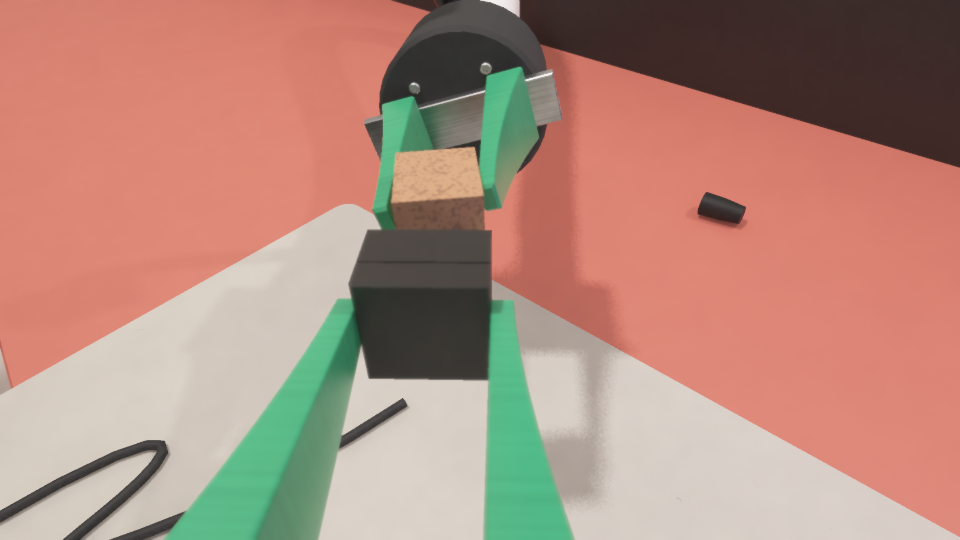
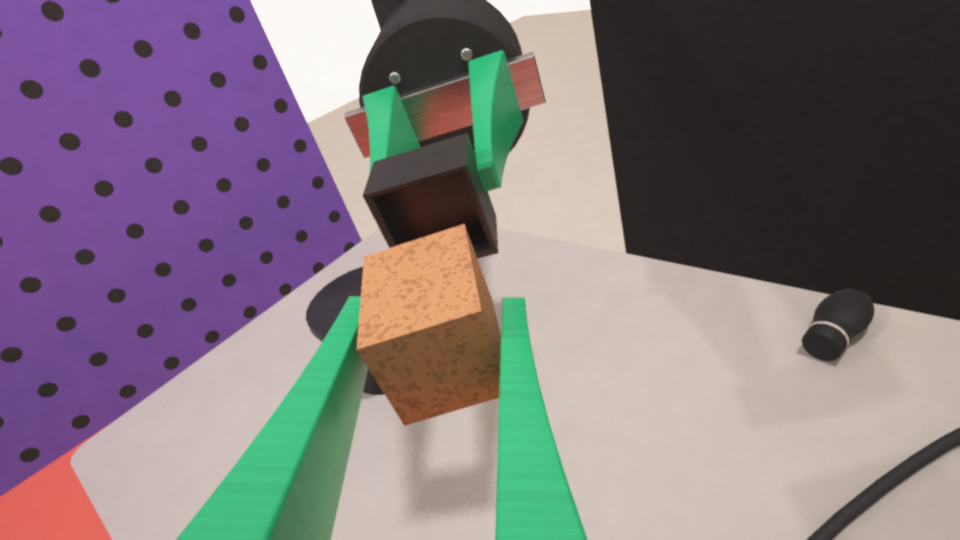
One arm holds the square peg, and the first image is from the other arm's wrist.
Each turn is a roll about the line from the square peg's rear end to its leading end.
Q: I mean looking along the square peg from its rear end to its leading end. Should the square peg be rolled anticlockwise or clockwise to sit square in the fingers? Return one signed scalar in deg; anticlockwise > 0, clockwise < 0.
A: -15
